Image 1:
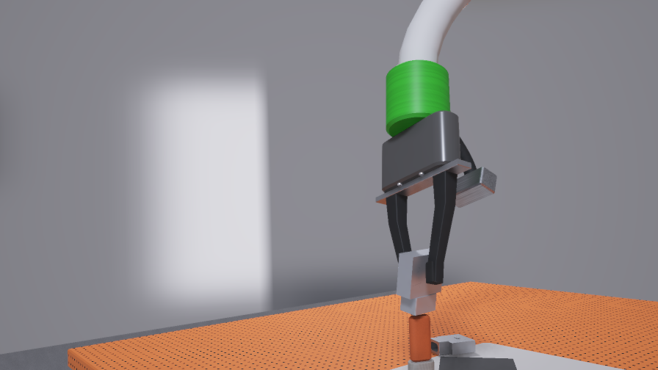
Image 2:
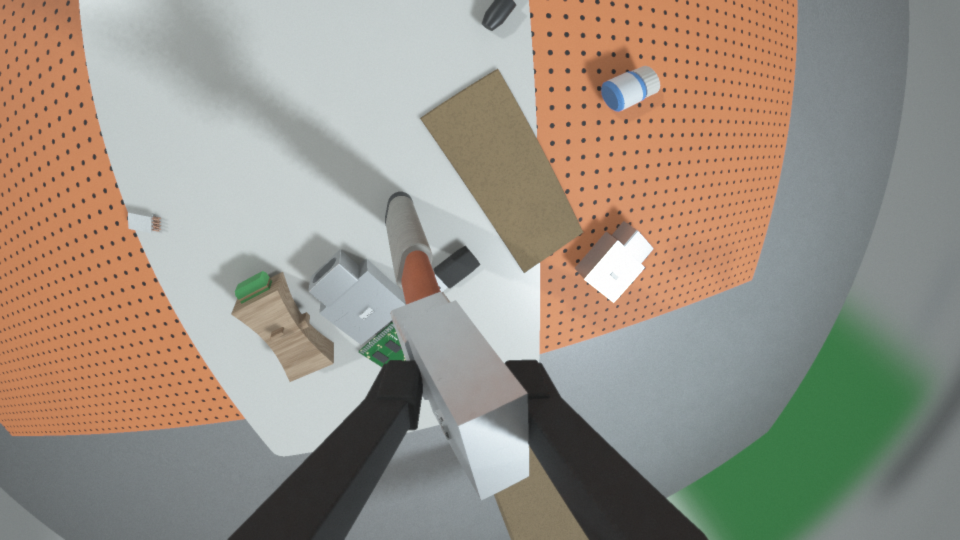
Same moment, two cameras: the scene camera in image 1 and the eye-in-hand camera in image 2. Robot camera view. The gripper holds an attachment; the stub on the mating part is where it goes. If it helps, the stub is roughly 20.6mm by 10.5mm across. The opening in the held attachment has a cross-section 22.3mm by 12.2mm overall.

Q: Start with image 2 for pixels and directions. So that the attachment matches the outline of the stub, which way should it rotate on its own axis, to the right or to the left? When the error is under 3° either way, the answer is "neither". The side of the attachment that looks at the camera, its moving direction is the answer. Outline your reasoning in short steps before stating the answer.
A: Across its leading end, its midline runs from (399, 342) to (450, 322)
Matched to the stub, that would run from (399, 334) to (449, 331)
So it's rolled about 23° to the left
=> Right
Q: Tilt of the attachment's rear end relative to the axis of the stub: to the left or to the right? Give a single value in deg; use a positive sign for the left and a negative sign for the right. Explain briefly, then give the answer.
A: Leading end at (425, 332)
50 mm back along its center line: (492, 443)
If it were straight, that would be at (460, 452)
The difference has a component of 32.7 px to the right
At about 3.86 px/mm, that's 32.7 / 3.86 = 8.5 mm
Its rear end leans asin(8.5 / 50) = 10° that way, so its leading end points to the left
=> -10
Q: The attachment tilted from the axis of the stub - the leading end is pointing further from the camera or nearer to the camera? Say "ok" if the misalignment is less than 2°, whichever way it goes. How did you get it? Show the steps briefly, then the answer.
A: If it were straight, the attachment would be seen about 40° from end-on
It's seen about 43° from end-on
Its rear end leans 43 - 40 = 3° further from the camera, so its leading end points nearer to the camera
=> Nearer
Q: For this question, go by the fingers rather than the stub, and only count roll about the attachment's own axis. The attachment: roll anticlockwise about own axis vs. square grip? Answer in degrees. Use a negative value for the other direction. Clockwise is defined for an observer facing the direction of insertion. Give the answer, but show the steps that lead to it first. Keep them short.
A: Across its leading end, its midline runs from (399, 342) to (450, 322)
Square in the fingers, that would run from (399, 339) to (450, 325)
So it's rolled about 8° anticlockwise
=> 8
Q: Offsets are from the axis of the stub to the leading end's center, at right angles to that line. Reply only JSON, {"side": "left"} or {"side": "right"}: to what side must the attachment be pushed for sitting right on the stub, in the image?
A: {"side": "right"}
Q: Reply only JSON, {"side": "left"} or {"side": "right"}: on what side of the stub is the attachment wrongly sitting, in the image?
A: {"side": "left"}
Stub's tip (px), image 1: (419, 315)
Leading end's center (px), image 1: (417, 310)
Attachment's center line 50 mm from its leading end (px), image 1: (421, 257)
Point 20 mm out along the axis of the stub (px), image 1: (418, 293)
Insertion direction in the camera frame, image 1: [0.03, 1.00, -0.04]
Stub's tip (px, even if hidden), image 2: (430, 325)
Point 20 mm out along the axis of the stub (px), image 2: (442, 363)
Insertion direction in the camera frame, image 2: [-0.28, -0.49, 0.82]
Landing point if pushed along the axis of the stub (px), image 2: (423, 325)
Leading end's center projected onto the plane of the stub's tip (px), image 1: (417, 314)
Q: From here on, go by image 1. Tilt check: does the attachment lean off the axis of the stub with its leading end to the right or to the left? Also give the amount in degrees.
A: Left, 6°
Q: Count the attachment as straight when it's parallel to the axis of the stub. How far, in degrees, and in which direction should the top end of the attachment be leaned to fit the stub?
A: 6° to the left
